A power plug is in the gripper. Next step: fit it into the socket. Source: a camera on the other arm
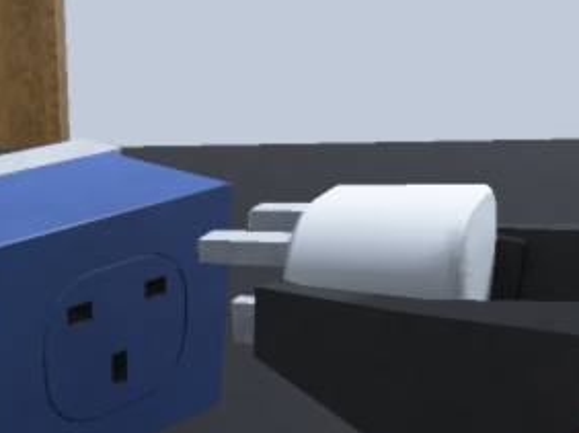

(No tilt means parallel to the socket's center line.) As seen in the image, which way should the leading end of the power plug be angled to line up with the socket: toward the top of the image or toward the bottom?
top

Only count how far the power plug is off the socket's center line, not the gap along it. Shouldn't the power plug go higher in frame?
No

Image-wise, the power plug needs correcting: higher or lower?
Lower
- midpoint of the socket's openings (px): (119, 339)

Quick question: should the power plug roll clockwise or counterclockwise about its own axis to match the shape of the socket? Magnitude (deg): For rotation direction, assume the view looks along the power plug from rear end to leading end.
counterclockwise, 1°

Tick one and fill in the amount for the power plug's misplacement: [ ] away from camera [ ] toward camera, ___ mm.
Toward camera, 11.0 mm
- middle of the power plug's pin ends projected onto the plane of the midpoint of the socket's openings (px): (123, 241)

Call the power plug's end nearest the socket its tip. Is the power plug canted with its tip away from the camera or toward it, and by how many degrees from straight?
Tip toward the camera, 13°

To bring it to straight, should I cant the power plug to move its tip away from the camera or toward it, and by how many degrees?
Tip away from the camera, 13°
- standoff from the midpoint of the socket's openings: 31.5 mm
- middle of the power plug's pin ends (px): (232, 280)
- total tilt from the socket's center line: 20°
